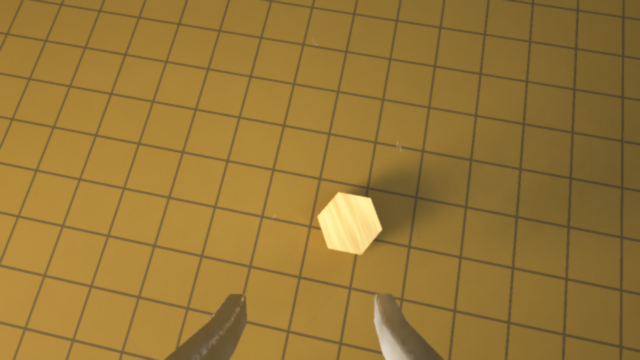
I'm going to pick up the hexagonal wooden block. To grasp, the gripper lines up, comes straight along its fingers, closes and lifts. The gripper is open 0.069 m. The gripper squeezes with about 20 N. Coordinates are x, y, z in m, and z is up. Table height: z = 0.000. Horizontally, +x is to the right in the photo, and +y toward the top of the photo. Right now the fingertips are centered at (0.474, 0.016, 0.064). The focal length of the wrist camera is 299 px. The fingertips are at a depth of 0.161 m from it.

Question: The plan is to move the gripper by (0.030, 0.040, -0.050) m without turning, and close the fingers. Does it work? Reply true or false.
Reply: true

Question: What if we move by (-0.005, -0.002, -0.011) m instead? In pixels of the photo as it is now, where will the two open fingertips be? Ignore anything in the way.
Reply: (242, 307) and (362, 307)

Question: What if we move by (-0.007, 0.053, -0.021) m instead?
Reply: (248, 215) and (355, 214)

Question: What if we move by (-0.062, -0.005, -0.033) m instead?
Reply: (166, 305) and (271, 305)

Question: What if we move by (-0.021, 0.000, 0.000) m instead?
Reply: (208, 309) and (335, 308)
